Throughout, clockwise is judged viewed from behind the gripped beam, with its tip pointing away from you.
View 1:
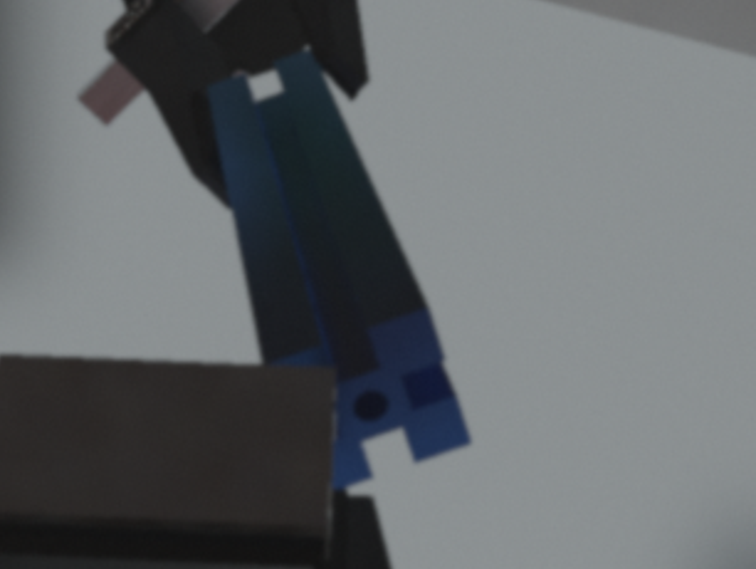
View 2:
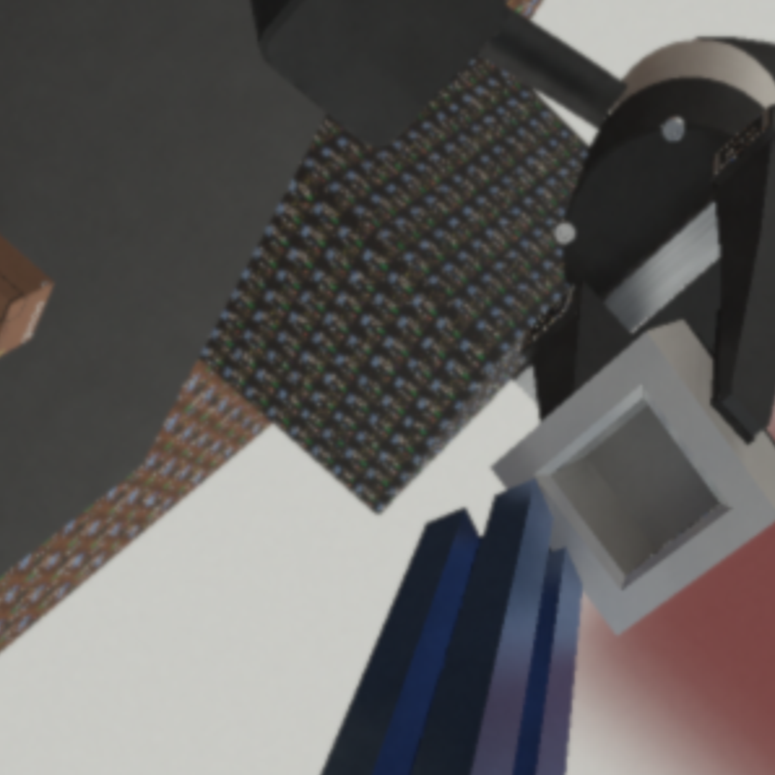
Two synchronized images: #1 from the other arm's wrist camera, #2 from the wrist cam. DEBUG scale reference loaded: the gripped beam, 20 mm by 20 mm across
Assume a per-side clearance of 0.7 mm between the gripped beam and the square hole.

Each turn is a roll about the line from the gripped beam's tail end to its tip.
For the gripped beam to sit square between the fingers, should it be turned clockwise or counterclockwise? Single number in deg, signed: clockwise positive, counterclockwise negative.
23.6
